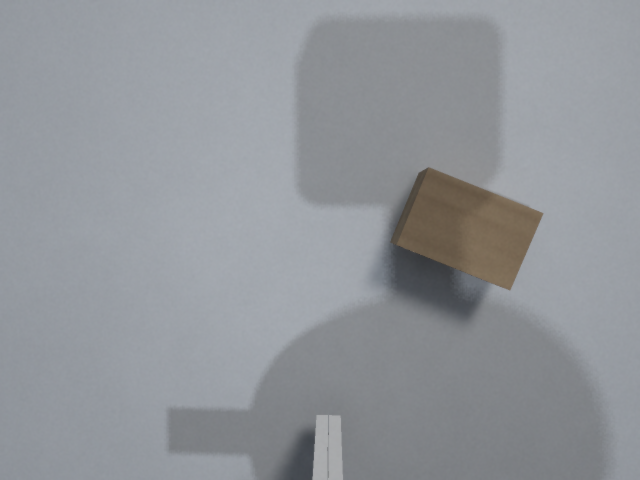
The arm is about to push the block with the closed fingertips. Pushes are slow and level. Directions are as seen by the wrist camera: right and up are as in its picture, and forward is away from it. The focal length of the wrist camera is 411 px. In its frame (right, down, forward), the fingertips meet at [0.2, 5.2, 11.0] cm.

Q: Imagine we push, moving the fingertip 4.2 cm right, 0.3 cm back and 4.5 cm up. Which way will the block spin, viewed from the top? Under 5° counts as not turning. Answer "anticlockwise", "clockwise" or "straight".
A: anticlockwise
